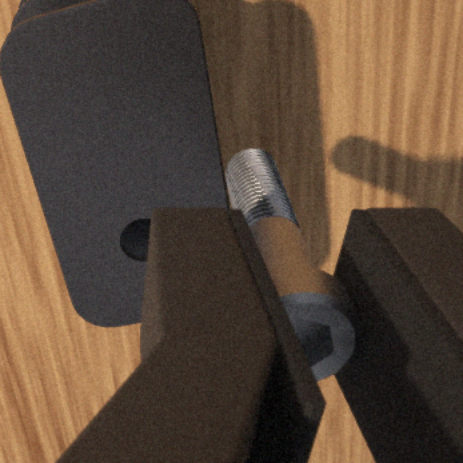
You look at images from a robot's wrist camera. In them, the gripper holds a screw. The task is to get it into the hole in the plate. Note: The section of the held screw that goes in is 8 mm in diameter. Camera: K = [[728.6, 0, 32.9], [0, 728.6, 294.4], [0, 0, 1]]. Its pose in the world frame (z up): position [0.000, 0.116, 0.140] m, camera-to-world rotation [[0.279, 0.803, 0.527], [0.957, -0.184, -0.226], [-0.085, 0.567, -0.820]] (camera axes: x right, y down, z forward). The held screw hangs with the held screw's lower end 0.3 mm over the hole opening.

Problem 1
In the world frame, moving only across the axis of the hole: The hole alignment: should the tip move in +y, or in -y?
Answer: -y
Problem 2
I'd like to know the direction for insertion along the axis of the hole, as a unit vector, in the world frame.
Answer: [0.00, 0.00, -1.00]
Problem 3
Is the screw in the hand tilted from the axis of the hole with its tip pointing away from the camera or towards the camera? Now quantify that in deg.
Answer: 2 degrees away
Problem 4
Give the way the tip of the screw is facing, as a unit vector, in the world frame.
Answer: [0.03, 0.04, -1.00]
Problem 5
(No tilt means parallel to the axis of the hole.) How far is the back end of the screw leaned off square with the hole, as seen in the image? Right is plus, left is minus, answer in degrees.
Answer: -2°
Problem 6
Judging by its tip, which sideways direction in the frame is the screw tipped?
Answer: Right
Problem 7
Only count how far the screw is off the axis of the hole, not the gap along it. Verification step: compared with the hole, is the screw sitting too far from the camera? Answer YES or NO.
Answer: NO
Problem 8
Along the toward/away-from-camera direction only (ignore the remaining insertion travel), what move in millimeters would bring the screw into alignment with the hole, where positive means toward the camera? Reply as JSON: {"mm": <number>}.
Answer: {"mm": -9}
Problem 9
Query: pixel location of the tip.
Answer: (250, 170)
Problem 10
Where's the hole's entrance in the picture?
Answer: (144, 240)
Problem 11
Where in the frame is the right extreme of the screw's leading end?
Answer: (275, 164)
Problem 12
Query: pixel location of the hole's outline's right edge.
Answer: (169, 234)
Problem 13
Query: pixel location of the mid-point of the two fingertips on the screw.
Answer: (280, 275)
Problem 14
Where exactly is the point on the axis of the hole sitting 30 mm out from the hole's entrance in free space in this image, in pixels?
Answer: (153, 349)
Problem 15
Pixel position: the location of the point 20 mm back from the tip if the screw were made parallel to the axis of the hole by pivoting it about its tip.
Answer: (273, 232)
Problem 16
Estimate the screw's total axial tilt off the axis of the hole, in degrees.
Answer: 3
